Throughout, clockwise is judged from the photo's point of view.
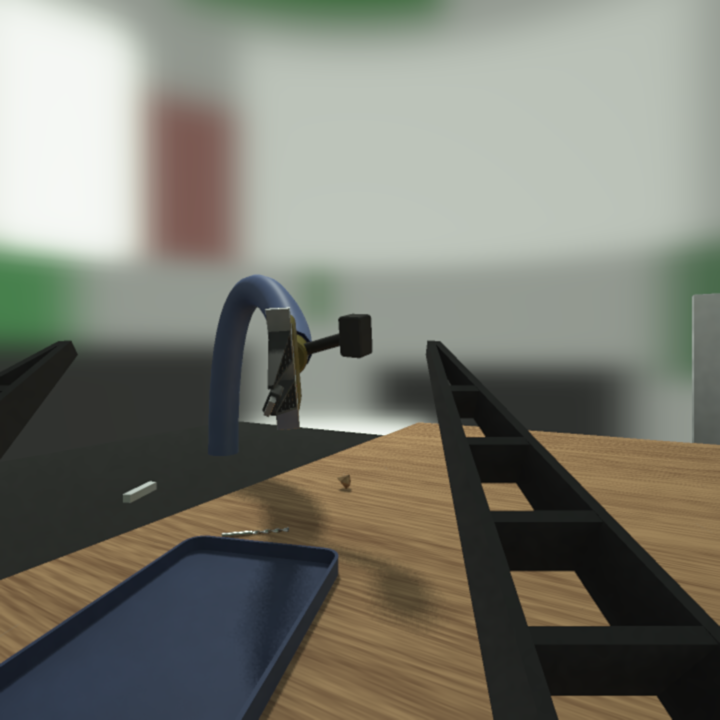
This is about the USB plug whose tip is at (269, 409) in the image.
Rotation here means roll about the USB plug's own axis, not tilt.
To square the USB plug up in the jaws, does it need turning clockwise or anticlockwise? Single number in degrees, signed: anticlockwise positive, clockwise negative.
27
